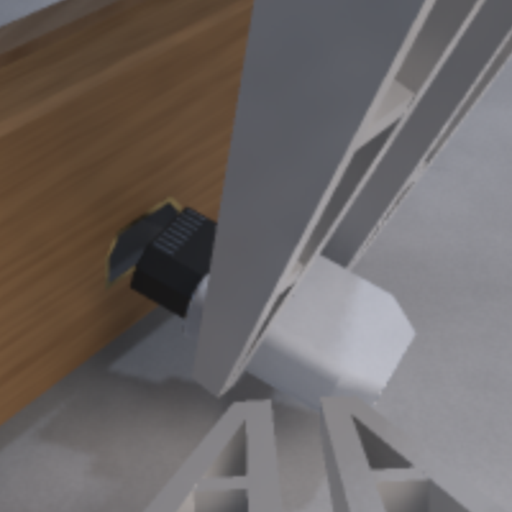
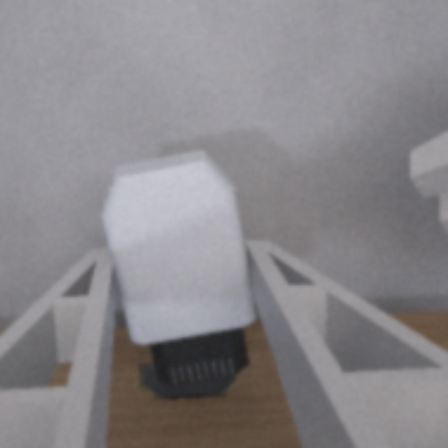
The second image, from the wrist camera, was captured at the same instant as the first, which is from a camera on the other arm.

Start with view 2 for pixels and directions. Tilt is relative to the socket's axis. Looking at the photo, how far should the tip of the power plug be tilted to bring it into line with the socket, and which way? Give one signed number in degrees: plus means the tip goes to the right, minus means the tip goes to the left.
-9.8°
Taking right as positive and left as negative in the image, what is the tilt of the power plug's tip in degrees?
9.8°
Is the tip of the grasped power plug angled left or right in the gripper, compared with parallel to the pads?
right
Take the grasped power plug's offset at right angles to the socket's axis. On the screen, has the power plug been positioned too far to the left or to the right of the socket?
It has been positioned too far to the right.
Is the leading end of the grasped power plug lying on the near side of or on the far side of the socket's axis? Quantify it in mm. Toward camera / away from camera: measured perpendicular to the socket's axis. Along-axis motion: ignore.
near side, 2.8 mm
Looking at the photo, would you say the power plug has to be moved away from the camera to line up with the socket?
Yes
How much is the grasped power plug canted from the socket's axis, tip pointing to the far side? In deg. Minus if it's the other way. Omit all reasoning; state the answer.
-14.1
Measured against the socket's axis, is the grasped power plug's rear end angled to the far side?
yes
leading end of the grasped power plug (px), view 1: x=161, y=241
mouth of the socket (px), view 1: x=144, y=238
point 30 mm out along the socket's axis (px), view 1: x=302, y=309
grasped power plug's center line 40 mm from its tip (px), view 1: x=386, y=370
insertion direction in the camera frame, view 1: [-0.83, -0.40, 0.40]
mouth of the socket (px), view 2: x=189, y=379
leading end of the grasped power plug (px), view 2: x=203, y=370
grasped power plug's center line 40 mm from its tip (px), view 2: x=161, y=169
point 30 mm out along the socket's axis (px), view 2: x=187, y=257
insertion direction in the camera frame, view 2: [0.04, 0.82, 0.57]
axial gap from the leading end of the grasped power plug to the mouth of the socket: 5.4 mm
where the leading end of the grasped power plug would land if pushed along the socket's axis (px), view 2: x=203, y=390
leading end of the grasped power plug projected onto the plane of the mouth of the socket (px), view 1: x=134, y=229
